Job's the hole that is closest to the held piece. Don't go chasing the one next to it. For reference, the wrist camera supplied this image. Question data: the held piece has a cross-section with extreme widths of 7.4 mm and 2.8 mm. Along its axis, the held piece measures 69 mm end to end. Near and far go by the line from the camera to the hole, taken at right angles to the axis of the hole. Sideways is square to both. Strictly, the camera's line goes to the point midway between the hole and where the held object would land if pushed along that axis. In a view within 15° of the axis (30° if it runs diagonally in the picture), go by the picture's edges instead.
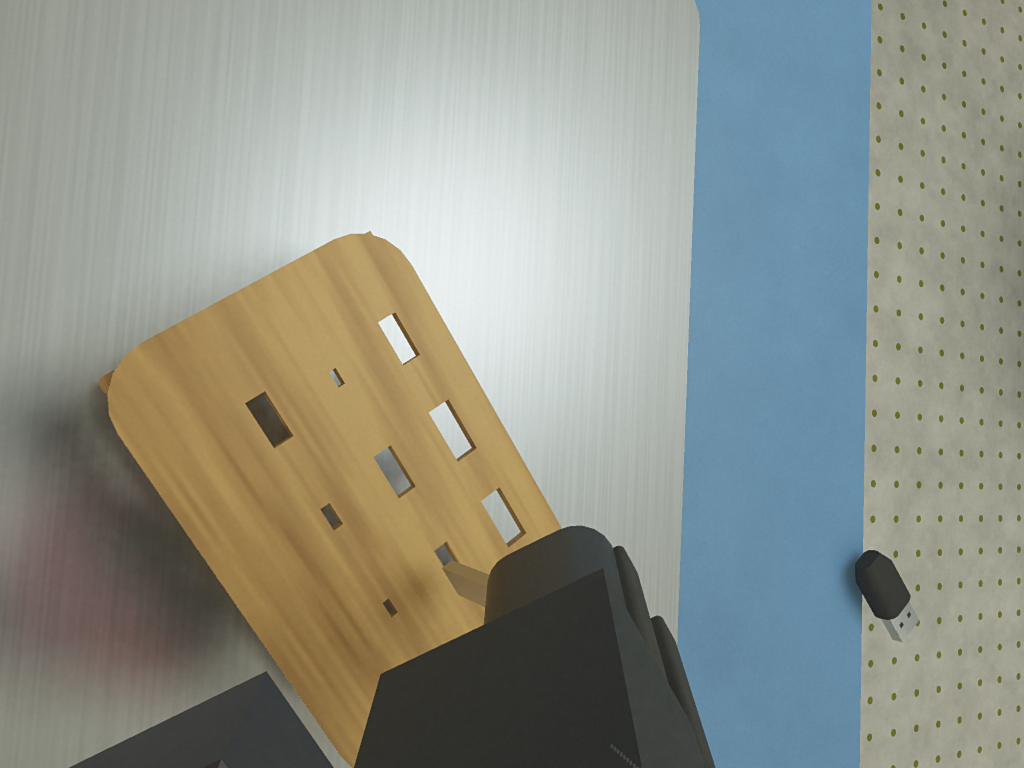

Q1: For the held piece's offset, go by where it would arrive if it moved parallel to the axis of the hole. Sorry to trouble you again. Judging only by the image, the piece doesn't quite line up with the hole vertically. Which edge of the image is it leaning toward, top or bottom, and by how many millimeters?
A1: Bottom, 3 mm
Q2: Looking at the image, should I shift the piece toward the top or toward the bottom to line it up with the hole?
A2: Shift it toward the top of the image.
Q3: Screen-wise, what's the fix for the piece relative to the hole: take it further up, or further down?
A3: Take it further up on the screen.
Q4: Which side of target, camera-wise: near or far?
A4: Near.
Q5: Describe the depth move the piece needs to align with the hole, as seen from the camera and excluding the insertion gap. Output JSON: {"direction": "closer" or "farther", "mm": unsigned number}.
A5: {"direction": "farther", "mm": 1}
